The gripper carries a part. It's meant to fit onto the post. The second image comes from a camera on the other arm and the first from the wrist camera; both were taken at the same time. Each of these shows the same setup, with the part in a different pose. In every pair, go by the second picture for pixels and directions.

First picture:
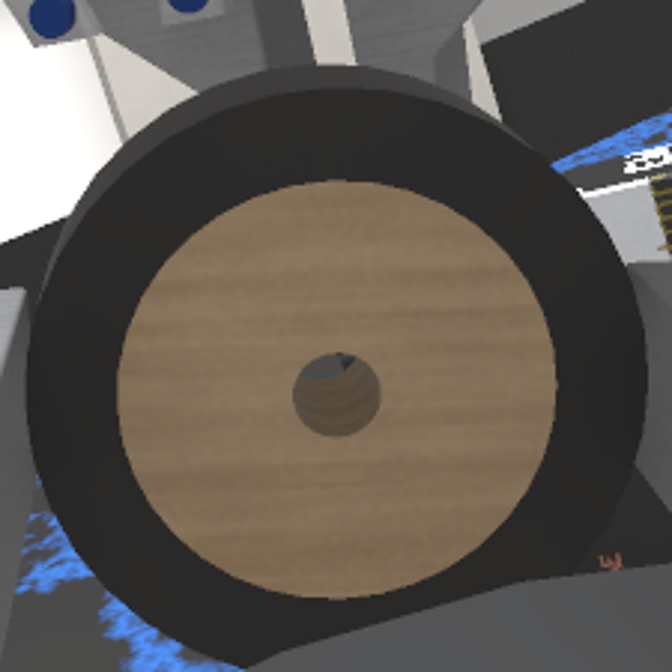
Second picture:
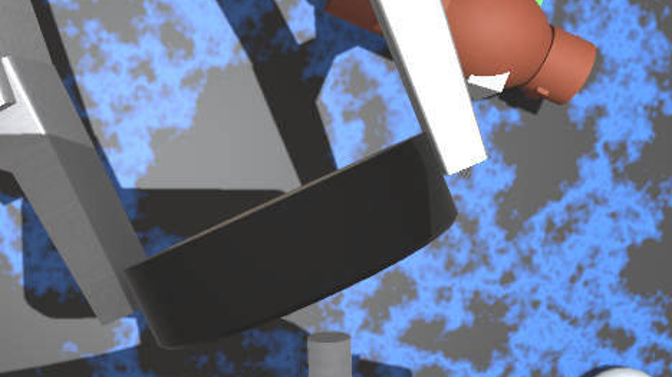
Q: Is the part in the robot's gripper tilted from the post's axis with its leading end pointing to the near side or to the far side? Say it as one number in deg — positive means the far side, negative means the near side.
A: -2.6

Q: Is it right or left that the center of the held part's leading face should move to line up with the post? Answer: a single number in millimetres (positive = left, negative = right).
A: -3

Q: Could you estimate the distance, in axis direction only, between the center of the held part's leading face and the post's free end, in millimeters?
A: 8

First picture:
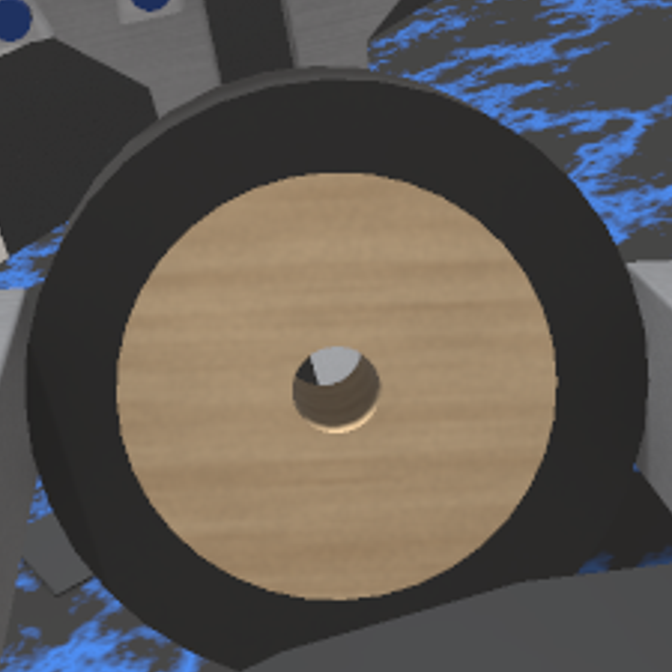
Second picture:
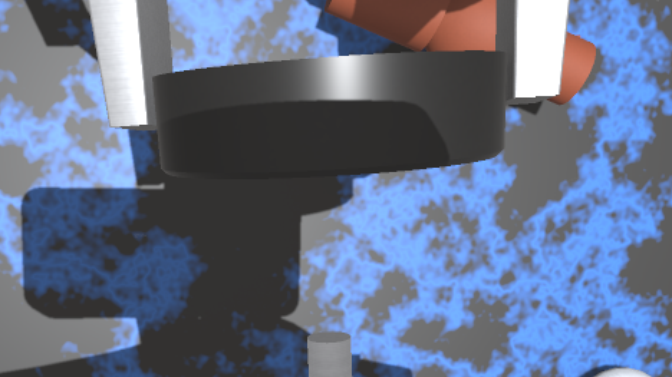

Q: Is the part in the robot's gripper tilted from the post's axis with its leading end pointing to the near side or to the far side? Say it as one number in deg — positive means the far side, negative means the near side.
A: 2.3

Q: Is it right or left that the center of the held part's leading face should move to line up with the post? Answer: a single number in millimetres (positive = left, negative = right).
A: 1

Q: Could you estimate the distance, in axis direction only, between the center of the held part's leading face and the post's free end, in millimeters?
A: 26

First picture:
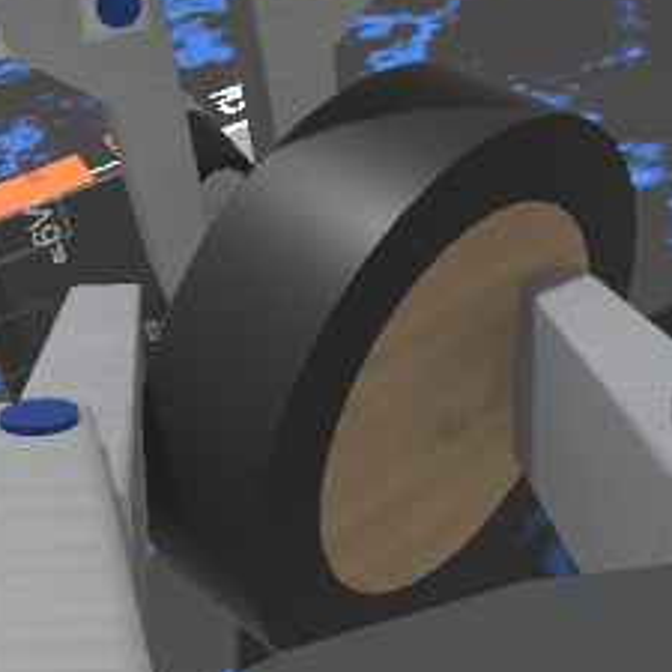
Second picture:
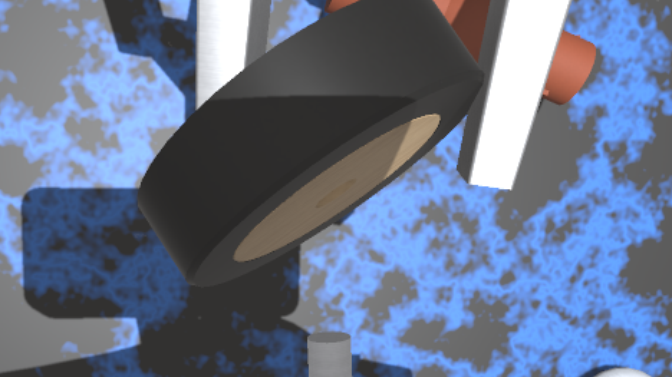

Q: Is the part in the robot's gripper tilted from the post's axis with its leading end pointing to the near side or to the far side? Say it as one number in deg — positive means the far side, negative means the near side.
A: -16.0

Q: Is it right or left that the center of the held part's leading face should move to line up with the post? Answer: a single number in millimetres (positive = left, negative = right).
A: 2

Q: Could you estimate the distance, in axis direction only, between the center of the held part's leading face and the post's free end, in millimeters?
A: 21
